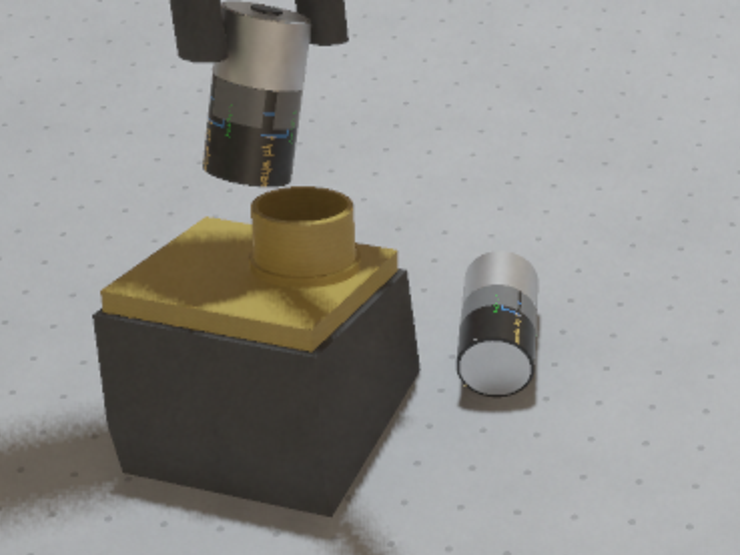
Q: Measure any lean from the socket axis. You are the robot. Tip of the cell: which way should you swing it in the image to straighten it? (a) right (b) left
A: a

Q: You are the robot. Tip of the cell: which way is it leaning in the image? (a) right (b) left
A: b

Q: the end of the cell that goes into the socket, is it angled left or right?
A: left

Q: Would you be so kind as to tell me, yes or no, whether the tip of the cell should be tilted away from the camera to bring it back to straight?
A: Yes

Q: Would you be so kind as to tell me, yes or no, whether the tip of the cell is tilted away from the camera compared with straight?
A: No

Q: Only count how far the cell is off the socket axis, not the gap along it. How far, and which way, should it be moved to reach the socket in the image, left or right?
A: 20 mm right
